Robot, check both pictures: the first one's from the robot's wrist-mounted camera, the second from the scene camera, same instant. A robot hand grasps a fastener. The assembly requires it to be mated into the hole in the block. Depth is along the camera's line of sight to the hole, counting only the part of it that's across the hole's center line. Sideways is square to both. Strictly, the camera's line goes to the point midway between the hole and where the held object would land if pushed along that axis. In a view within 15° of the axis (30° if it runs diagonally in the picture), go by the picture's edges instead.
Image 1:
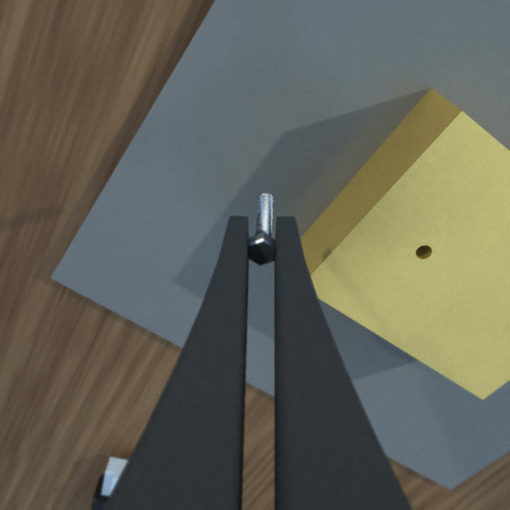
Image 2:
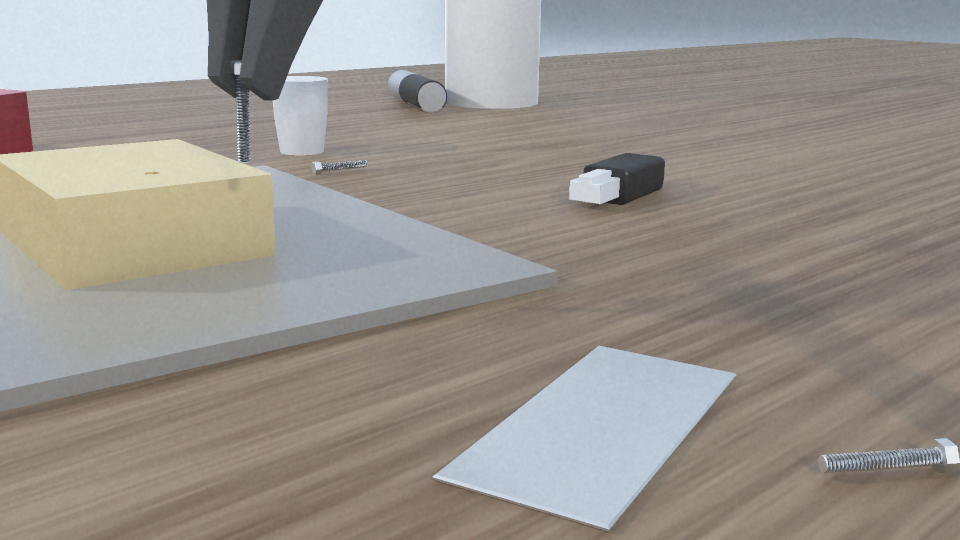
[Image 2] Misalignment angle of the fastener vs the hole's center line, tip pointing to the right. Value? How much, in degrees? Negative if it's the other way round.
-1
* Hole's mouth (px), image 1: (423, 252)
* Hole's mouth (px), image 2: (152, 173)
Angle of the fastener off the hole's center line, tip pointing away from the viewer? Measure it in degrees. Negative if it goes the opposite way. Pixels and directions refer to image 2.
2
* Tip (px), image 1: (266, 199)
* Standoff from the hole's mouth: 8.4 mm
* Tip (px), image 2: (244, 162)
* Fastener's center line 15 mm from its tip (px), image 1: (263, 232)
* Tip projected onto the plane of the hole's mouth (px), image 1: (266, 183)
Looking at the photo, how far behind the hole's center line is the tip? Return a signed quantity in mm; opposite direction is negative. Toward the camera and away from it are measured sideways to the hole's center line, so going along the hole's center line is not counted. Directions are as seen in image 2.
-35.0
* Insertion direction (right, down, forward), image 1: [0.02, -0.51, 0.86]
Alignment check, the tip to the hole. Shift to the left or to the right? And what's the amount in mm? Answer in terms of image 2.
21.6 mm left
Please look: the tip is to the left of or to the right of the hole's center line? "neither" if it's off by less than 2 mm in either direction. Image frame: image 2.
Right
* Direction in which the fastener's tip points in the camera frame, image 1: [0.06, -0.50, 0.87]
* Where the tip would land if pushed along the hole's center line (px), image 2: (246, 198)
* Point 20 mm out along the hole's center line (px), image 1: (451, 302)
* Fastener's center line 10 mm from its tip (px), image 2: (243, 118)
